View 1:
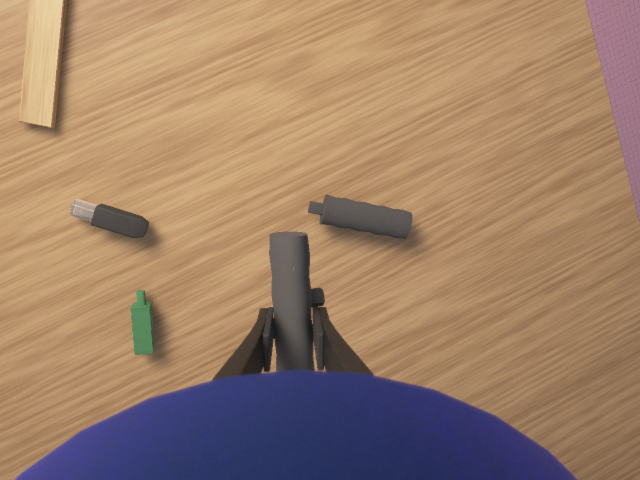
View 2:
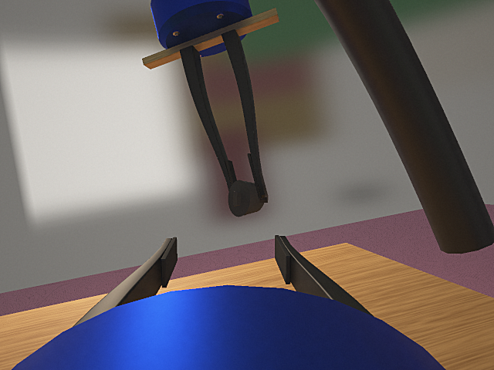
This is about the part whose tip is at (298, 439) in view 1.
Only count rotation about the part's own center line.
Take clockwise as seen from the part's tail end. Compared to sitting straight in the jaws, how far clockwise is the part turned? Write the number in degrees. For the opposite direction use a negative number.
-17
